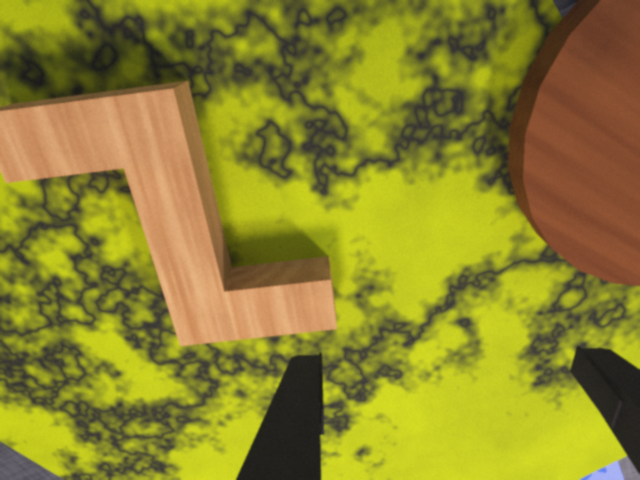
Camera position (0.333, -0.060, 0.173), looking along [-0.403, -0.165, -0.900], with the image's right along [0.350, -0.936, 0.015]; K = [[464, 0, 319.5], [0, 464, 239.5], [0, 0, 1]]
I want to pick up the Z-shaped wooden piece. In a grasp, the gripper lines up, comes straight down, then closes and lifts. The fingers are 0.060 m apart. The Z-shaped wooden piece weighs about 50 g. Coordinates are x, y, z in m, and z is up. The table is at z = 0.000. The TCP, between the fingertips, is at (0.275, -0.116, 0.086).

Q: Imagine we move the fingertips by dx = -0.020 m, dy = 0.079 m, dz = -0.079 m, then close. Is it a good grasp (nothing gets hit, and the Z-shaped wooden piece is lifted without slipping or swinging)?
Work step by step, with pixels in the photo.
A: Open fingertips: (106, 206) and (263, 203)
Their height above the table: 0.007 m
Way in: clear.
The fingers overlap it by 0.012 m from their tips.
Width at the pads: 0.023 m
Once gripped, the pads press on it about 5° from head-on.
Weight: about 50 g
Center of mass: (183, 223), 0.007 m horizontally from the middle of where it's gripped
The pads can hold that.
Answer: Yes
